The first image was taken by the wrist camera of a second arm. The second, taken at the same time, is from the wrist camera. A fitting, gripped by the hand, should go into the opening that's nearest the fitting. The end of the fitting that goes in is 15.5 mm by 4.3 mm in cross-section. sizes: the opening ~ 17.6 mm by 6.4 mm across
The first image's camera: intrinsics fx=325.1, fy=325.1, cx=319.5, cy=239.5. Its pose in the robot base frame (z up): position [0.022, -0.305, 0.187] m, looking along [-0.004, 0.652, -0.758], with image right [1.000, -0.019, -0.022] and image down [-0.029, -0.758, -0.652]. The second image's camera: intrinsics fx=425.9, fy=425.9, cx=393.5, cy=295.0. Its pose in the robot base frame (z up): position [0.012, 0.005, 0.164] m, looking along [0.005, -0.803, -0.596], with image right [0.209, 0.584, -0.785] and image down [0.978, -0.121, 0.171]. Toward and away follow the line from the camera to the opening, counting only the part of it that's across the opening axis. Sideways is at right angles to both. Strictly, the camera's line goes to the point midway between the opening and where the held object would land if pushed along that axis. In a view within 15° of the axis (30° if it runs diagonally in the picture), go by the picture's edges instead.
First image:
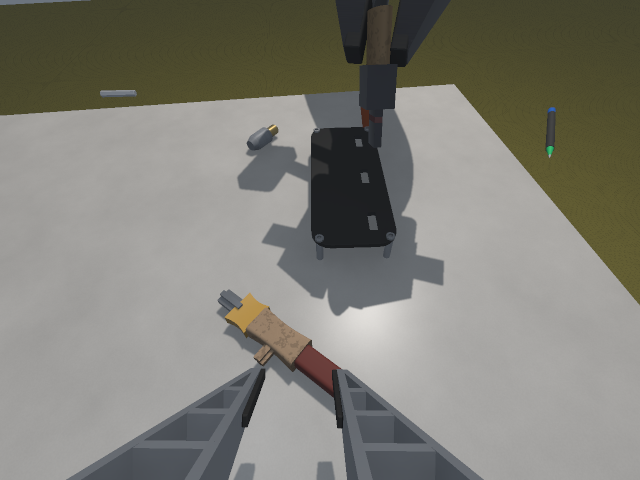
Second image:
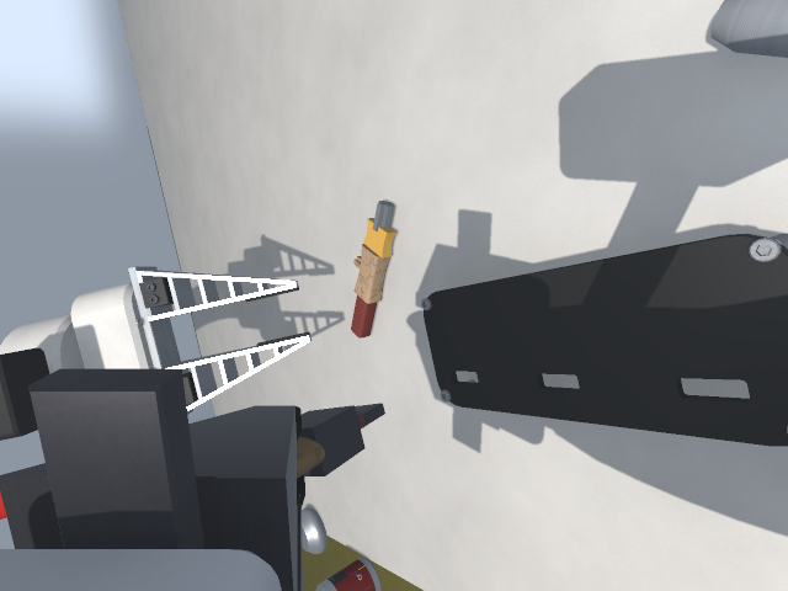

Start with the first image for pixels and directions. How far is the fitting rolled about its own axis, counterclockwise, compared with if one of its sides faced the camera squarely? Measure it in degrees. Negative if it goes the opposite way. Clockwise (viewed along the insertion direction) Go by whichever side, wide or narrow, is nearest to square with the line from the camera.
13

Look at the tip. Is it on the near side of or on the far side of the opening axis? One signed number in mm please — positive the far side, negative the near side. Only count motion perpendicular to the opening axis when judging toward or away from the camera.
3.9

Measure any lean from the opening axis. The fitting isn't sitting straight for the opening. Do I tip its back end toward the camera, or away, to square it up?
Toward

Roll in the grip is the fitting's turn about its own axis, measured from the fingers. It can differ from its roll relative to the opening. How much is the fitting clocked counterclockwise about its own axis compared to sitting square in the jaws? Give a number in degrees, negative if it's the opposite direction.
21

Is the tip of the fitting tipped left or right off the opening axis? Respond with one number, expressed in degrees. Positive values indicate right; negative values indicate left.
5

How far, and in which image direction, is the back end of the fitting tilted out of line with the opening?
5° to the left

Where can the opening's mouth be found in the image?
(372, 220)

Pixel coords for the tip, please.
(374, 144)

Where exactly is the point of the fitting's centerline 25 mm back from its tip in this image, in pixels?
(376, 98)

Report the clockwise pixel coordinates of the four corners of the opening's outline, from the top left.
(367, 212), (375, 212), (379, 230), (369, 230)

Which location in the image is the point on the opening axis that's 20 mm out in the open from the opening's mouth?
(376, 199)

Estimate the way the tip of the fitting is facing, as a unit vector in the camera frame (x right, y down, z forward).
[0.04, 0.88, 0.47]

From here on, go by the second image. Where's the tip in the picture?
(369, 409)

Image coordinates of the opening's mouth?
(464, 377)

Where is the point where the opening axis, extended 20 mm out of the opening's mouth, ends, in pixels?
(434, 390)

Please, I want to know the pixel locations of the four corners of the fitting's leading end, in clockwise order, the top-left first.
(353, 406), (382, 402), (385, 413), (355, 416)

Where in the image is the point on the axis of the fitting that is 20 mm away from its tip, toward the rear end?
(336, 428)

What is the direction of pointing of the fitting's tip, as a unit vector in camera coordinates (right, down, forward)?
[0.52, -0.10, 0.85]

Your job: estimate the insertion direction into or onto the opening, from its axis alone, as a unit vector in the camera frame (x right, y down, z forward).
[0.78, -0.17, 0.60]

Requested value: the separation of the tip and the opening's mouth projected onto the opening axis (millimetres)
58.5

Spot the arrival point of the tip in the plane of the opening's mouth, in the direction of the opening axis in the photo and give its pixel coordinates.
(469, 369)

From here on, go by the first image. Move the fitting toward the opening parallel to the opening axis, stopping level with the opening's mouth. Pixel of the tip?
(365, 216)

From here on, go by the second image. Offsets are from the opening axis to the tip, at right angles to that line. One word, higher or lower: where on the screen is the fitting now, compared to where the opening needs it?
higher

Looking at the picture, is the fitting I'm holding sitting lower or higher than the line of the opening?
higher
